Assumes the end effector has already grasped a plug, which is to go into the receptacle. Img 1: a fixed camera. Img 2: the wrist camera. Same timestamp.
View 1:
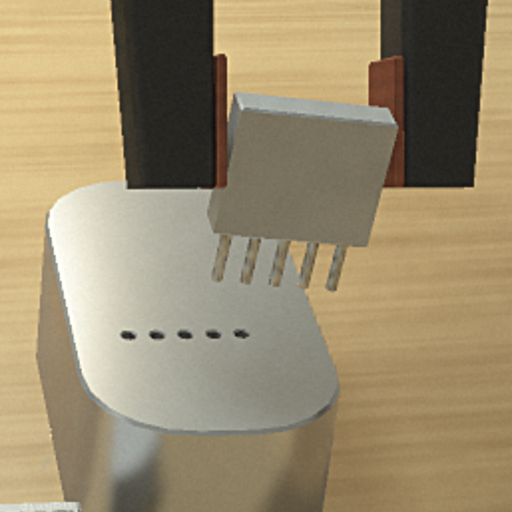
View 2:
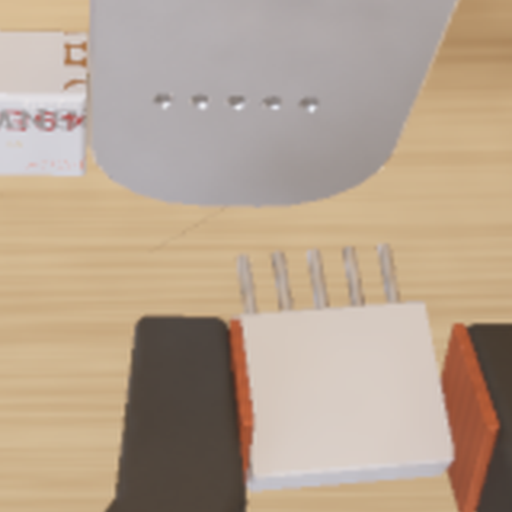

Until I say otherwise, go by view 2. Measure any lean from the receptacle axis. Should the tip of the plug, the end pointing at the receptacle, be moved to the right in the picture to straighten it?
Yes

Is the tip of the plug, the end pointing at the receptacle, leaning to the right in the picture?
No

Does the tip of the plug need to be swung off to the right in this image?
Yes.

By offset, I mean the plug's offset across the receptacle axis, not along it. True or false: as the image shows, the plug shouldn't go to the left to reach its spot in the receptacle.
False

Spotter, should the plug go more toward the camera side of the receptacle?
Yes
